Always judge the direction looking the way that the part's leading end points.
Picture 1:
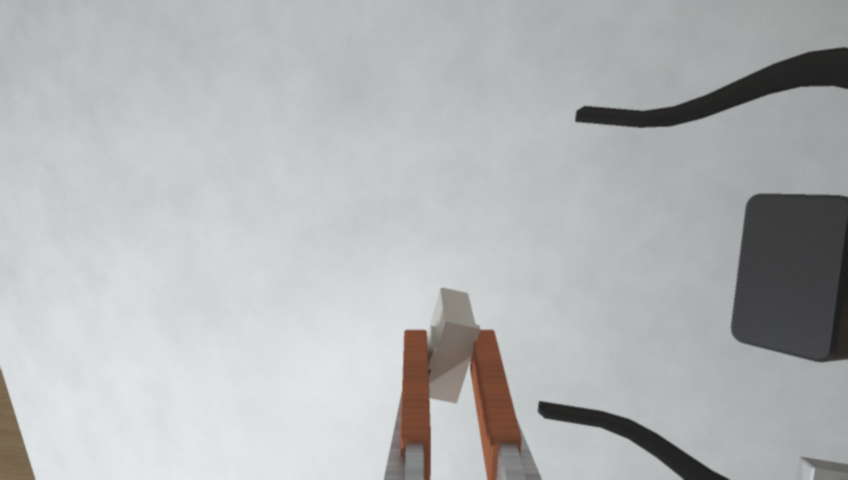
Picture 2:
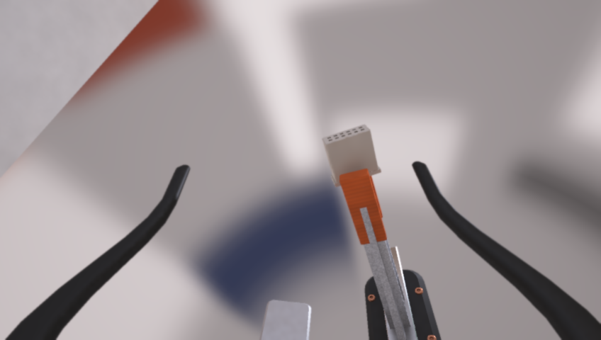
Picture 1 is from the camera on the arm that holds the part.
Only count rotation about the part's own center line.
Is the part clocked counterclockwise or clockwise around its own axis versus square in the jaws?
Clockwise

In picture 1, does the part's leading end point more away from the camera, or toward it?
Away
